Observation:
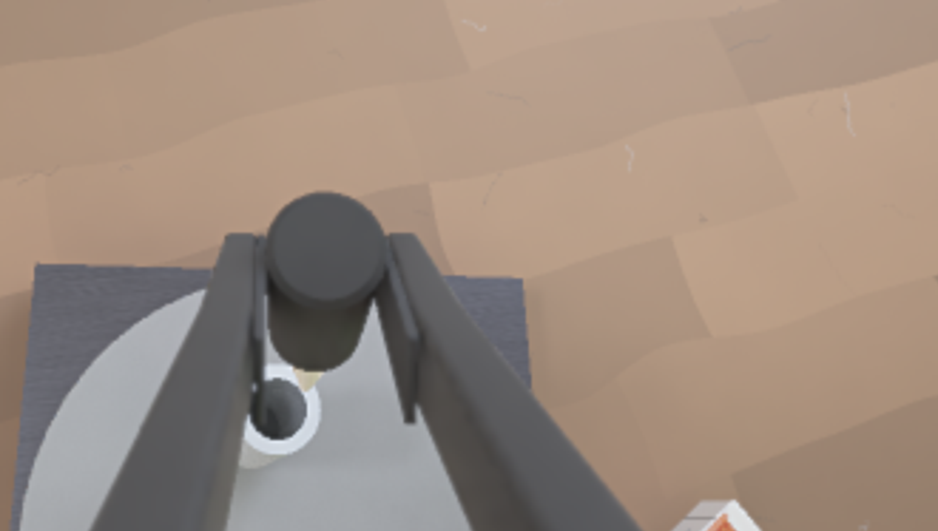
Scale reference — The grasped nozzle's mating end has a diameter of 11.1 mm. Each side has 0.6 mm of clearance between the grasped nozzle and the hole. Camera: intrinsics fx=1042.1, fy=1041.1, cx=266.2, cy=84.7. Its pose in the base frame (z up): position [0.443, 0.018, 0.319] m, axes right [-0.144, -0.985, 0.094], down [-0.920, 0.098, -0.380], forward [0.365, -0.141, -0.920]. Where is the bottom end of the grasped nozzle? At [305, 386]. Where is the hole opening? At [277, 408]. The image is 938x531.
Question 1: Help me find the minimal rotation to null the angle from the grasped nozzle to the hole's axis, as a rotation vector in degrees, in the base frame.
[5, -4, 0]
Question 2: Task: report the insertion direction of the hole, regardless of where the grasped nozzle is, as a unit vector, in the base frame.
[0.00, 0.00, -1.00]
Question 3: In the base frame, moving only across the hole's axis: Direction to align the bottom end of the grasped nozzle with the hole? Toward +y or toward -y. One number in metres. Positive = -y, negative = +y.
-0.0050
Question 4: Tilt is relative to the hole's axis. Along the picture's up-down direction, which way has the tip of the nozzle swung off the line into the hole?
Downward
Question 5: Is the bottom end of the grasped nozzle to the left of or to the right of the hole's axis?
right
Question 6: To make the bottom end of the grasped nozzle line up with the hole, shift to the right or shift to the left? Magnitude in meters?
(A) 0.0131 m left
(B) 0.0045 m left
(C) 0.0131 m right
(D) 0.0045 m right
B
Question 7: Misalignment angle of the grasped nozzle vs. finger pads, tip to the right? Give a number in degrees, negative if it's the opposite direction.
0
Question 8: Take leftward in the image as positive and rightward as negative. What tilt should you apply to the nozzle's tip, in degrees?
6°
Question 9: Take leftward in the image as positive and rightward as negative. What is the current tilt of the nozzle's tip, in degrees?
-6°
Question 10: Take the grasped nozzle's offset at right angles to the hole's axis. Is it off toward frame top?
Yes
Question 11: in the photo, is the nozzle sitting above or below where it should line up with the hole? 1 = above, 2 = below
1
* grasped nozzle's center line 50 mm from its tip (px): [313, 332]
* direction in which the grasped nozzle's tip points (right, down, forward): [0.01, 0.43, 0.90]
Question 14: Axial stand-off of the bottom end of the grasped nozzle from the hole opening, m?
Hard to tell when looking along the axis: roughly 0.0050 to 0.0290 m. A look from the side would help.
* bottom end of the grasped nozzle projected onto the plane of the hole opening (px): [298, 391]
